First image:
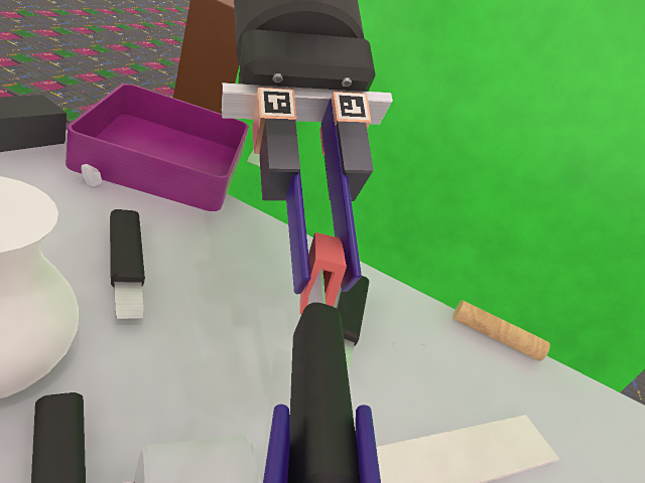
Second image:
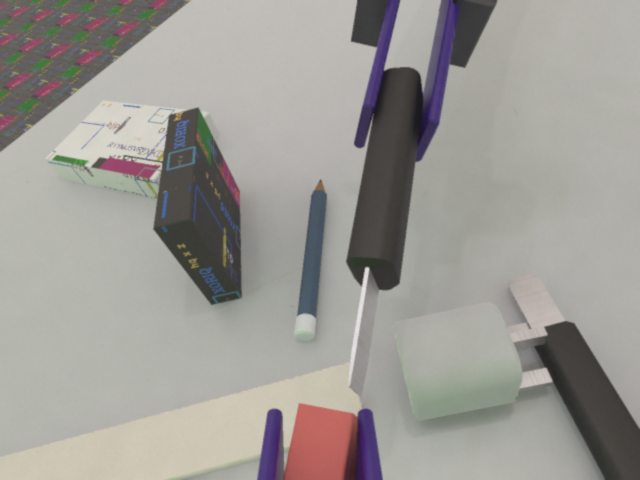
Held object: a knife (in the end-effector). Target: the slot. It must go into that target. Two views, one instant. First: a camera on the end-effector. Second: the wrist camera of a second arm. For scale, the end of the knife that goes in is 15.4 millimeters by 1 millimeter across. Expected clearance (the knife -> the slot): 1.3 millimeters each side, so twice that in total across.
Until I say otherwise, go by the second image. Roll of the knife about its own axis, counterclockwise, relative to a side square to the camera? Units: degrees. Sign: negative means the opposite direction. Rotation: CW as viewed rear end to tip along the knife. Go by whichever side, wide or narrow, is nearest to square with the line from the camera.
-14

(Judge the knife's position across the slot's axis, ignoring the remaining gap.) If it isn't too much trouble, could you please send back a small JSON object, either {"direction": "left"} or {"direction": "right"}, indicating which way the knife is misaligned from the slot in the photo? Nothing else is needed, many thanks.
{"direction": "right"}

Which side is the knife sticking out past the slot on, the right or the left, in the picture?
right

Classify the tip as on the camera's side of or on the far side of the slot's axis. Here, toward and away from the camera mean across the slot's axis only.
Camera's side

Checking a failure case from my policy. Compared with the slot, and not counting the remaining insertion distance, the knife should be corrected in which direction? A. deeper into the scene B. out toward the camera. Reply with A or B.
A

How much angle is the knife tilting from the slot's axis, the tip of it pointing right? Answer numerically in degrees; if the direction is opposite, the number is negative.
0

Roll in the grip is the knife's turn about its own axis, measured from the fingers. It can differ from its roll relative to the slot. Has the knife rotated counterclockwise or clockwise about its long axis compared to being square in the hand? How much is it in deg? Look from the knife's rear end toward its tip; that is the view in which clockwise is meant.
Clockwise, 20 deg

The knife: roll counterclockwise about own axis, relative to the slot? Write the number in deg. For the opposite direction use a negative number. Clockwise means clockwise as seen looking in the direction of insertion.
-5
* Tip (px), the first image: (314, 282)
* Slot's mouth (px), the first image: (322, 290)
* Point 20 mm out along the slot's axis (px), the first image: (324, 316)
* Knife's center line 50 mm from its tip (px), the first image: (318, 359)
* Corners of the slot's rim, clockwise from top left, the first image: (324, 271), (332, 273), (320, 309), (312, 307)
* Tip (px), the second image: (354, 391)
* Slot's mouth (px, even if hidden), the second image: (334, 415)
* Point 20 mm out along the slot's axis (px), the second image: (348, 339)
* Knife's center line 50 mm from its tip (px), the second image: (382, 217)
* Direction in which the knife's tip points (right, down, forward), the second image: [-0.19, 0.88, -0.43]
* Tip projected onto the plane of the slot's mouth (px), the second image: (350, 416)
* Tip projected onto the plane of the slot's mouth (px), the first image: (314, 275)
